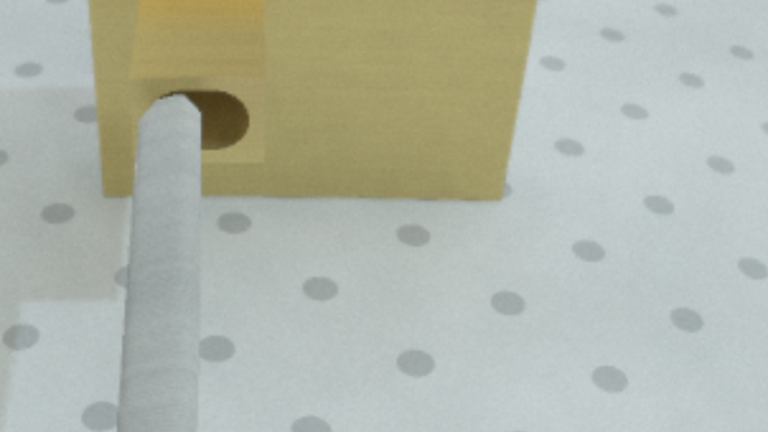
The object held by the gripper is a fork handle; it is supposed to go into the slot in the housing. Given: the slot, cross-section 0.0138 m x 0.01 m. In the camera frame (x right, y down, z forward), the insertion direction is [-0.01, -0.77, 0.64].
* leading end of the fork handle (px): [170, 105]
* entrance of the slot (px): [198, 120]
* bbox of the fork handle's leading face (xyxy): [152, 94, 189, 115]
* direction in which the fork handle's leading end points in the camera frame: [-0.02, -0.76, 0.64]
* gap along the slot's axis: 0.2 mm
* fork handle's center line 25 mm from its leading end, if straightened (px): [162, 222]
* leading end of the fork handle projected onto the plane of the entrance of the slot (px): [170, 104]

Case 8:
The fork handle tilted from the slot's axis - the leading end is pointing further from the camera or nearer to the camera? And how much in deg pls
1 degree further

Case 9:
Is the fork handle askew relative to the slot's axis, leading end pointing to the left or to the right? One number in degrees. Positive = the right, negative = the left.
-1

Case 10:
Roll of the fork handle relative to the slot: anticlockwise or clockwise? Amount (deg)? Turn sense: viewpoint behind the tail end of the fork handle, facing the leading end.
16 degrees anticlockwise

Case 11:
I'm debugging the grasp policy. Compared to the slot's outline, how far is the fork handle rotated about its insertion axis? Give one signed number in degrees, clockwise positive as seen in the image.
-16°

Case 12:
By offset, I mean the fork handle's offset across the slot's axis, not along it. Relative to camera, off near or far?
Near
